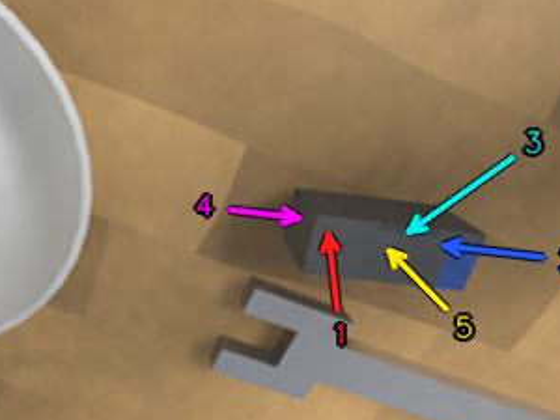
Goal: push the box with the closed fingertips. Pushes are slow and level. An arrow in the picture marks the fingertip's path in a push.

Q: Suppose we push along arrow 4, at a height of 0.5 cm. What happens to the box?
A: It slides along with almost no turn.
